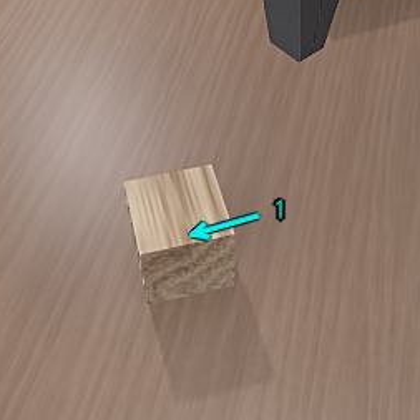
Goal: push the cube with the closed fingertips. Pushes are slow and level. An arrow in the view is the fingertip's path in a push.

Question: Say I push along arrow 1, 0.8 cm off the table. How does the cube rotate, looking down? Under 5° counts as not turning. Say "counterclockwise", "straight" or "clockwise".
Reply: counterclockwise
